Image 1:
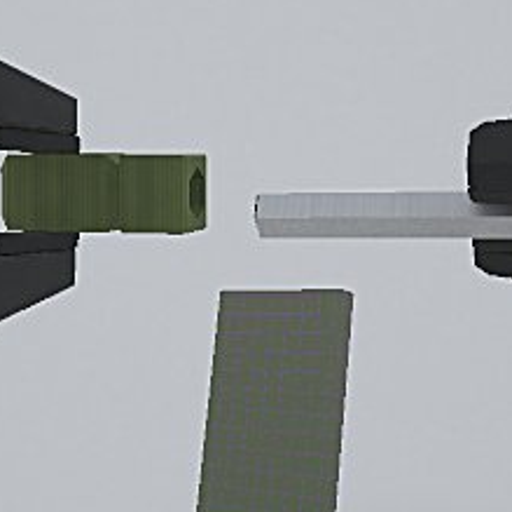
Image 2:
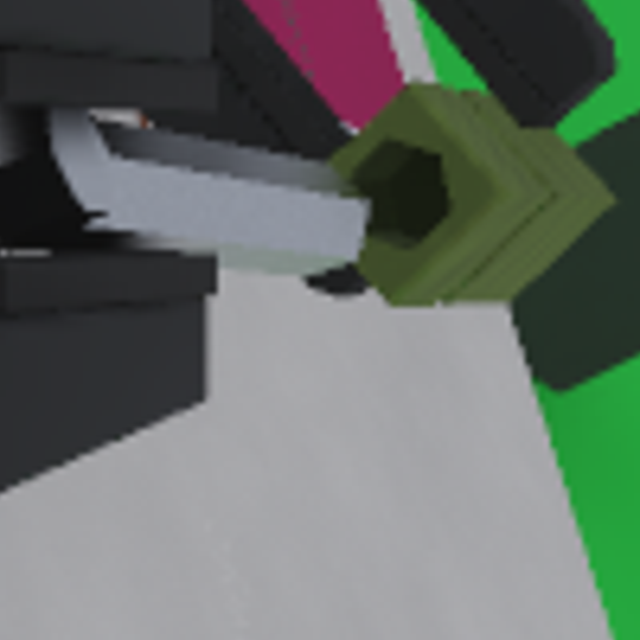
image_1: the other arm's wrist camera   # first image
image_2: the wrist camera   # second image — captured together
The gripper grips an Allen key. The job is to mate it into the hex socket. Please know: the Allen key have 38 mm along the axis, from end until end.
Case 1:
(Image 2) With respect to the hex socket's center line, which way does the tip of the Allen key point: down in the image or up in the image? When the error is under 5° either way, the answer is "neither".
neither
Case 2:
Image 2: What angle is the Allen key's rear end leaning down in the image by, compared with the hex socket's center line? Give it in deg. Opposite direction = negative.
-2.5
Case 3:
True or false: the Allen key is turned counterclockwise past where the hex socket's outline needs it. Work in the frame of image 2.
False
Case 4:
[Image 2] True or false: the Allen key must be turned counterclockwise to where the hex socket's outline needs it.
True
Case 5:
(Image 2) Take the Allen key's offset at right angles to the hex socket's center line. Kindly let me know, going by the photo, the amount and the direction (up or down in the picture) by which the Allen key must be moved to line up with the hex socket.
Up, 1.6 mm
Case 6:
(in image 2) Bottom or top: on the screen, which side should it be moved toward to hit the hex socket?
top
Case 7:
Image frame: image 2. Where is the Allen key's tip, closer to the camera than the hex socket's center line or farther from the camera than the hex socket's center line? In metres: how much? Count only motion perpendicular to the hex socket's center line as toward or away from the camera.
0.0016 m farther
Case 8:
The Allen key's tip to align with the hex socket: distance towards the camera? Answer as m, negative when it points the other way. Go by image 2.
0.0016
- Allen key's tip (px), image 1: [260, 213]
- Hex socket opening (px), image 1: [197, 193]
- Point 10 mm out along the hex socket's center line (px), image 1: [281, 194]
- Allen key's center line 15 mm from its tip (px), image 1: [392, 212]
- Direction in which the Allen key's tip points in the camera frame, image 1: [-0.94, 0.02, 0.34]
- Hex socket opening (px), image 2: [398, 194]
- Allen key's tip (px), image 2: [320, 221]
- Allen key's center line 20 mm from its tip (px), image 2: [165, 197]
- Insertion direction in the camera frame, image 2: [0.26, 0.02, 0.97]
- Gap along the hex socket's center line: 0.0076 m
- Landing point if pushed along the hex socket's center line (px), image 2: [368, 222]
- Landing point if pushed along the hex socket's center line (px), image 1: [197, 212]
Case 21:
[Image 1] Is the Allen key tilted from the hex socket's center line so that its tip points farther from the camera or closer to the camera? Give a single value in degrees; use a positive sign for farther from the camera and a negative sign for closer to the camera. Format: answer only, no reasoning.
2.1
